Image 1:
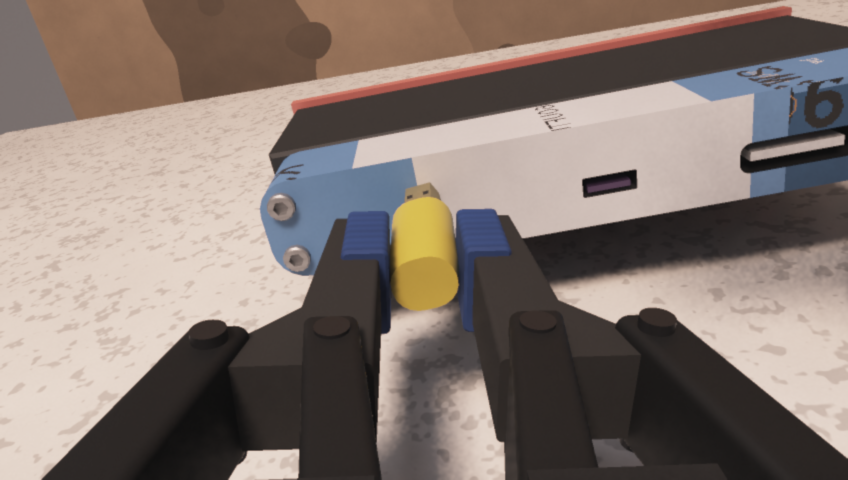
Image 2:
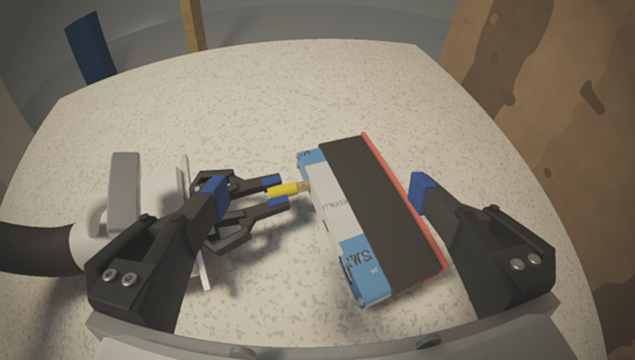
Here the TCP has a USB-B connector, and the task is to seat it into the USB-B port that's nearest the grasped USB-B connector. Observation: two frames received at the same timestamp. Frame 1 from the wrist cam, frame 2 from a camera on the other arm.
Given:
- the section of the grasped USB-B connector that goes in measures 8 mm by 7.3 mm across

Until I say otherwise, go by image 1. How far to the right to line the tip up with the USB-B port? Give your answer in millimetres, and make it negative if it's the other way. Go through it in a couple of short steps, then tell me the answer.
Tip at (422, 199), USB-B port at (426, 217)
Gap along the axis ≈ 0.2 mm
Pushed straight in, it lands at (422, 199)
Its miss has a component of 2.5 px to the left
Scale that way ≈ 4.44 px/mm
Offset = 2.5 / 4.44 = 0.6 mm
So: 0.6
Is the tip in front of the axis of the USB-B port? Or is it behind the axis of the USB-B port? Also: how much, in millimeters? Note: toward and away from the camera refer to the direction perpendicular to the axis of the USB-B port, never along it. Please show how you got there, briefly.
Image 1: tip at (422, 199), USB-B port at (426, 217)
Image 2: tip at (308, 184), USB-B port at (309, 187)
Let g be the gap along the axis, d the offset away from image 1's camera, and s the offset to the right in image 1
s ≈ -0.6 mm
In image 1 it looks -3.9 mm out along the axis: 0.39 g + 0.92 d = -3.9
In image 2 it looks -0.6 mm out along the axis: 0.98 g + 0.2 d - 0.1 s = -0.6
Solving: g = 0.2 mm, d = -4.3 mm
So: 4.3 mm in front
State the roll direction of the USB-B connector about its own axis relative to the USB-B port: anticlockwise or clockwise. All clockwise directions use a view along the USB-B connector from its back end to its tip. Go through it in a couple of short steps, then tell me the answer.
Across its tip, its midline runs from (405, 204) to (439, 194)
Matched to the USB-B port, that would run from (404, 202) to (440, 196)
So it's rolled about 6° anticlockwise
So: Anticlockwise
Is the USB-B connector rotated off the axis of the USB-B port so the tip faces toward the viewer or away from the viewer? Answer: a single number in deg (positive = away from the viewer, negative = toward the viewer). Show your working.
Tip at (422, 199)
30 mm back along its center line: (423, 263)
If it were straight, that would be at (426, 261)
The difference has a component of 1.8 px away from the viewer
At about 4.92 px/mm, that's 1.8 / 4.92 = 0.4 mm
Its back end leans asin(0.4 / 30) = 1° that way, so its tip points toward the viewer
So: -1
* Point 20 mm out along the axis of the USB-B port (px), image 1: (429, 256)
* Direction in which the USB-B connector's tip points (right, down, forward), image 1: [-0.01, -0.44, 0.90]
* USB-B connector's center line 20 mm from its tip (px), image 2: (287, 190)
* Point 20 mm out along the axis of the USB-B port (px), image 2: (288, 192)
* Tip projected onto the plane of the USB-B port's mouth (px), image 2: (309, 184)
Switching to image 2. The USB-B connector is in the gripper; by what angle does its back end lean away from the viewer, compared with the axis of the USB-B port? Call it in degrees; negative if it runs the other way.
1
